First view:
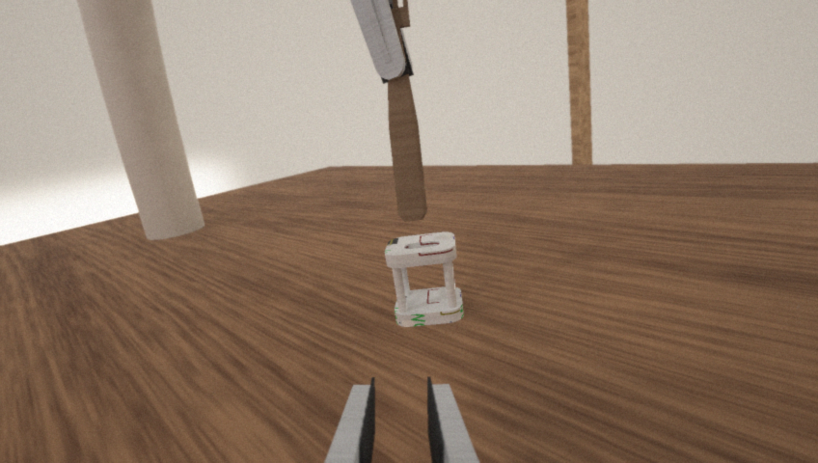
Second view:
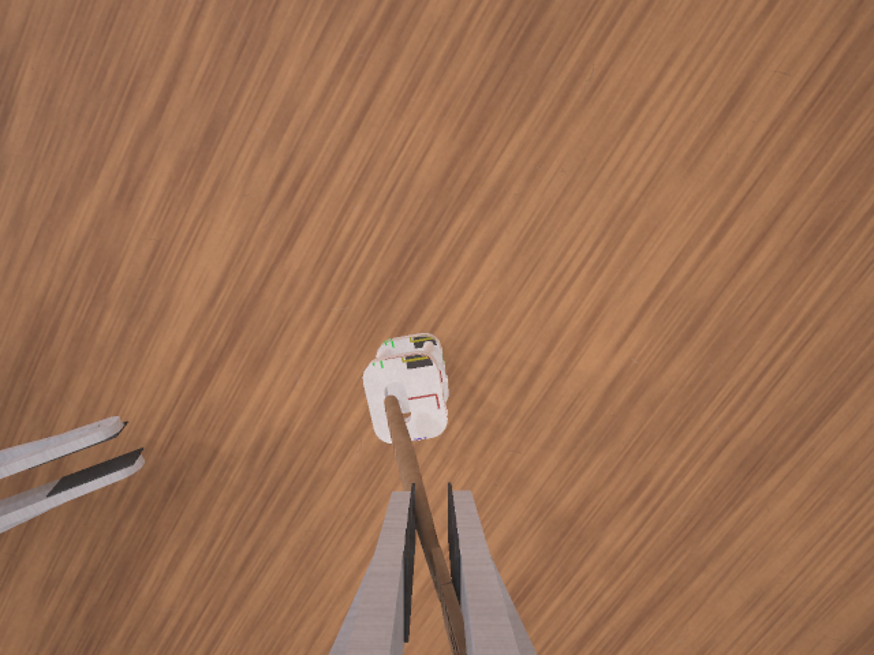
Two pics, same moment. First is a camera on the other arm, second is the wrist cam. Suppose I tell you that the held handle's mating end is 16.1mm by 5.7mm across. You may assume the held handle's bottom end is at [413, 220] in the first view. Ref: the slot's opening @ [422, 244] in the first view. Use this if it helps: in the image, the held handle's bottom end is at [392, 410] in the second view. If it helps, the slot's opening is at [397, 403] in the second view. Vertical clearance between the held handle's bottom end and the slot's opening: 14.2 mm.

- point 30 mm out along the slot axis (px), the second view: [387, 433]
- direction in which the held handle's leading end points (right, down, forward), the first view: [0.11, 0.99, 0.05]
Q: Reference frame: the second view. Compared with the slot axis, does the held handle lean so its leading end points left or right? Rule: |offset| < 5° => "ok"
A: left
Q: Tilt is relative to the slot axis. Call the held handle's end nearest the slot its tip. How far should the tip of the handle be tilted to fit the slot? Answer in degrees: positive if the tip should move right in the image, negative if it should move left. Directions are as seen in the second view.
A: +12°
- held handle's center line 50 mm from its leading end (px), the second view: [408, 467]
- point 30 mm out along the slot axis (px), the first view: [414, 191]
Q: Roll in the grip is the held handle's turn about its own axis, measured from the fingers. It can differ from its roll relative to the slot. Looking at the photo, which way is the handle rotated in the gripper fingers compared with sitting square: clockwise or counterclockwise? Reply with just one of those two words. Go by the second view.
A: counterclockwise
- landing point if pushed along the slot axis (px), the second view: [396, 398]
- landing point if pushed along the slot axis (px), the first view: [417, 245]
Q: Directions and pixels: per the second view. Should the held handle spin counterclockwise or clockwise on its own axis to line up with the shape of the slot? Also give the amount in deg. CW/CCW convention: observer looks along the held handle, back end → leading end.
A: counterclockwise, 2°
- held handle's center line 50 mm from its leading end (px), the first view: [403, 128]
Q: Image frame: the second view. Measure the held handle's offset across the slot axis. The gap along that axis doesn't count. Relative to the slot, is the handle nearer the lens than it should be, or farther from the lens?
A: Nearer
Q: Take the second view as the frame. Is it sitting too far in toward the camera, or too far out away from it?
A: Too far in toward the camera
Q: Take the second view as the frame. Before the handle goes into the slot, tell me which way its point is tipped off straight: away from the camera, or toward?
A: Away
